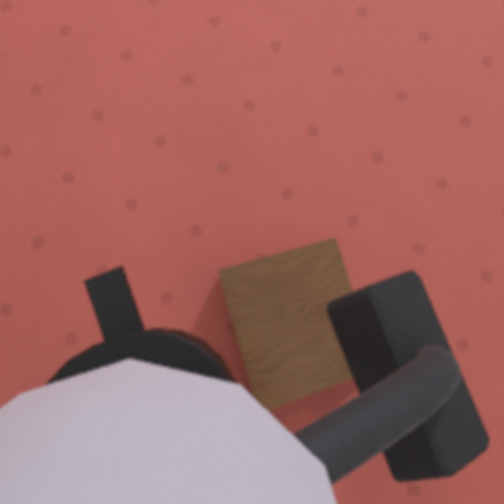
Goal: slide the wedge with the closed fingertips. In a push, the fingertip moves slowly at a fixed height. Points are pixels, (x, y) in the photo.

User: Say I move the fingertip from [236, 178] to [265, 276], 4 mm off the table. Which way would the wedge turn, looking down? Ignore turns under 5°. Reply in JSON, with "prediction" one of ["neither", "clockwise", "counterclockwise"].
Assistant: {"prediction": "neither"}
